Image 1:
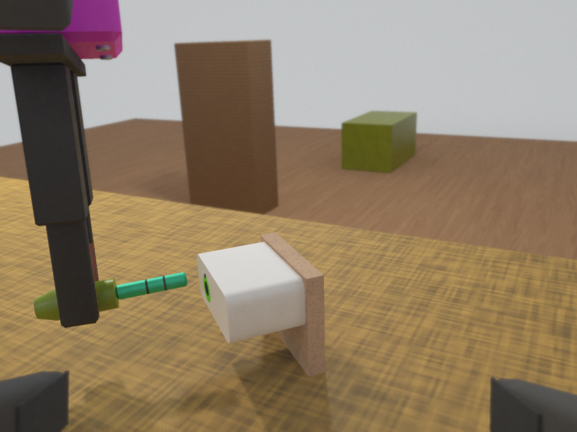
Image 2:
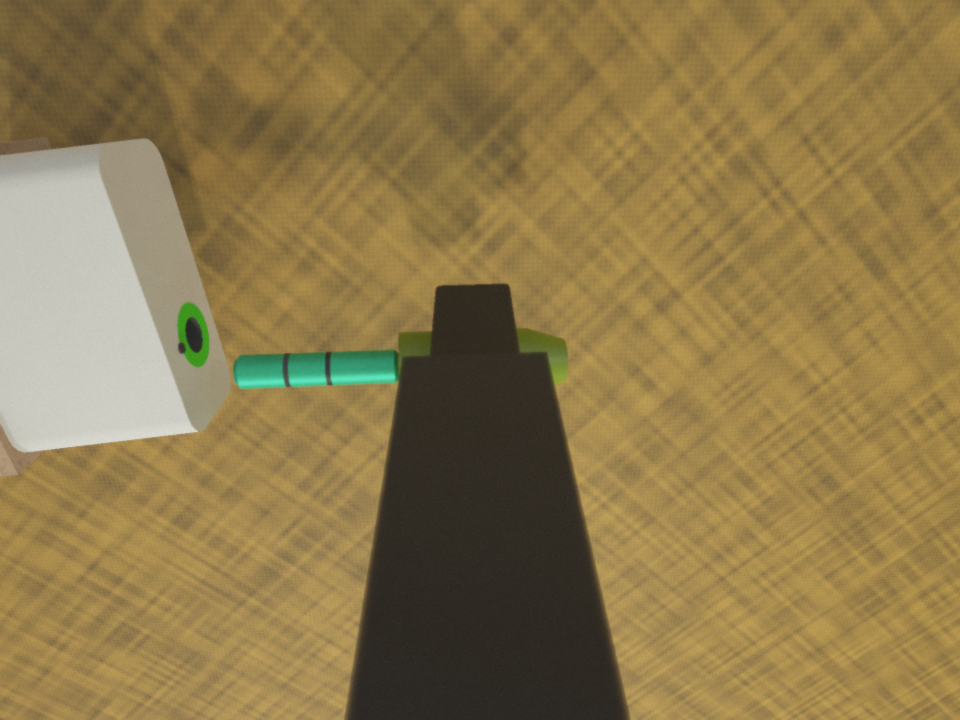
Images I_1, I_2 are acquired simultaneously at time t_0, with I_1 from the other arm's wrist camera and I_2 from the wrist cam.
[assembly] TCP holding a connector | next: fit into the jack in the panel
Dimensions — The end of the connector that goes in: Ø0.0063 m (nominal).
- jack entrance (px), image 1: (206, 288)
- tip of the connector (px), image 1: (186, 278)
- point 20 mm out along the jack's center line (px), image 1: (160, 298)
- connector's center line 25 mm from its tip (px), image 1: (128, 290)
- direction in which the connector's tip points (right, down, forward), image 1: [0.96, -0.17, 0.23]
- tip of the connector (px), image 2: (236, 372)
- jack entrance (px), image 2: (194, 334)
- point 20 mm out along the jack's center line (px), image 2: (301, 322)
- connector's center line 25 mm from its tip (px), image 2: (373, 366)
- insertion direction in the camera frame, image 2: [-0.99, 0.12, 0.00]
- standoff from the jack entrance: 6.9 mm
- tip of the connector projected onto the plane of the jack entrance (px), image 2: (199, 376)
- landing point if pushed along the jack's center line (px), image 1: (202, 275)
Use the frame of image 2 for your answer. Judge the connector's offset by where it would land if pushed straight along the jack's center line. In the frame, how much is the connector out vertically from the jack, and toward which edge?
7.7 mm, toward the bottom edge
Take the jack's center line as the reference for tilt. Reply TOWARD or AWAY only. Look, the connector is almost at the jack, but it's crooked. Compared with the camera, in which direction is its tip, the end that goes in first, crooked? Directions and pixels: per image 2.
TOWARD
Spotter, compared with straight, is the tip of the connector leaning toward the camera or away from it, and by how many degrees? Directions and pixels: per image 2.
Toward the camera, 5.4°
